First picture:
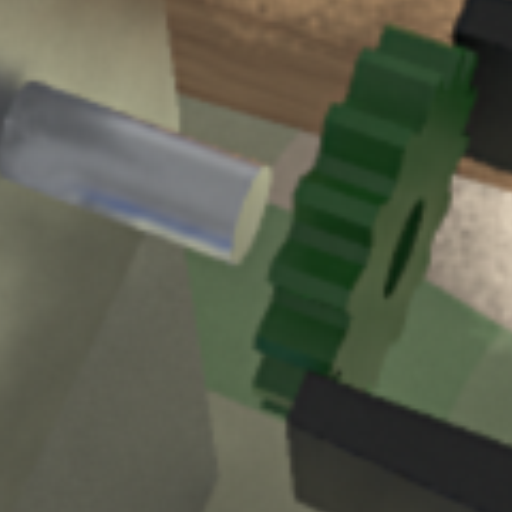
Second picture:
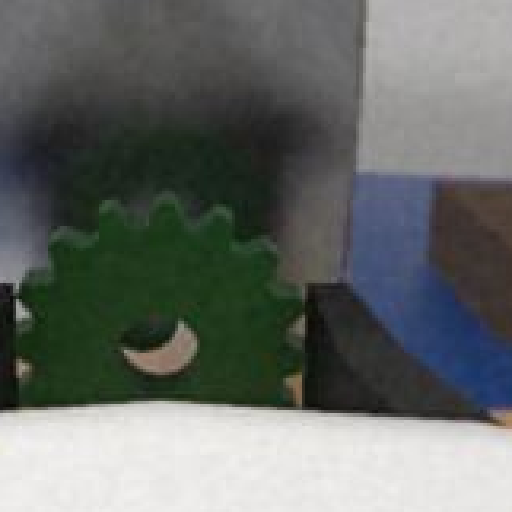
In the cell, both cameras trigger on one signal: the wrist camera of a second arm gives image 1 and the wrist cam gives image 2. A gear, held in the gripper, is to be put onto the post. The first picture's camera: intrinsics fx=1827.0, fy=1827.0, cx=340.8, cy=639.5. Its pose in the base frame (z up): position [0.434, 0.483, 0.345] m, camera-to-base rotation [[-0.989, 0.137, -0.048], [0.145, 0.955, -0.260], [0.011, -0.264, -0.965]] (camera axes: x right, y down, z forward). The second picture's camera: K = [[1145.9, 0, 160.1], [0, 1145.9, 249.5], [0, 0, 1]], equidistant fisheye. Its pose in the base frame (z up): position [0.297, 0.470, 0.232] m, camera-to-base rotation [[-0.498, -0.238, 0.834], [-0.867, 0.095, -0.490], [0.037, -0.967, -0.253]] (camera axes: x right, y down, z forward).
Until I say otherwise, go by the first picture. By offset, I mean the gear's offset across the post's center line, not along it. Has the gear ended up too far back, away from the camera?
Yes

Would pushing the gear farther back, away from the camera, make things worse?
Yes

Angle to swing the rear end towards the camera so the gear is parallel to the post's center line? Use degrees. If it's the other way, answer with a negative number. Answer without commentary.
-2

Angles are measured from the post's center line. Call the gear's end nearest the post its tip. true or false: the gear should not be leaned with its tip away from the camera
true
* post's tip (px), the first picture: (251, 215)
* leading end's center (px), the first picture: (331, 221)
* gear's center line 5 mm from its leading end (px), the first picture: (378, 238)
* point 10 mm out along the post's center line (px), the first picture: (345, 250)
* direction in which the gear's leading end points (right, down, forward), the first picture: [-0.92, -0.37, 0.12]
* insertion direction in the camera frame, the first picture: [-0.93, -0.36, 0.09]
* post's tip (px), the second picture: (142, 318)
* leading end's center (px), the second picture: (159, 336)
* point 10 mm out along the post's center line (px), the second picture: (141, 342)
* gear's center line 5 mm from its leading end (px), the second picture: (158, 348)
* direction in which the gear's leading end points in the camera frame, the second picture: [0.02, -0.23, 0.97]
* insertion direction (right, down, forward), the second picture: [0.01, -0.25, 0.97]
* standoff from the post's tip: 8 mm
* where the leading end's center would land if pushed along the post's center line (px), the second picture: (160, 319)
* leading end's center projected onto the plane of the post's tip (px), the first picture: (260, 195)
